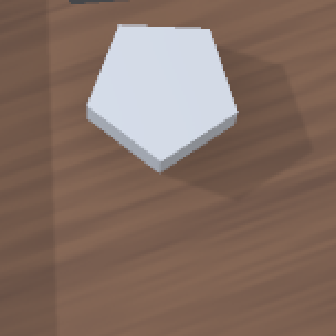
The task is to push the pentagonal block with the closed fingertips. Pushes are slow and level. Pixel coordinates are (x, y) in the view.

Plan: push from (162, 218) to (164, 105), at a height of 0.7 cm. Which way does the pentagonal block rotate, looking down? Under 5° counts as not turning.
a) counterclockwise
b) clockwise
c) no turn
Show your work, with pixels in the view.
In the view, it goes mostly up.
The center of mass is at (161, 92).
The push's line passes through the center of mass.
Pushing up, through the center of mass, slides it with almost no turn.
Answer: c
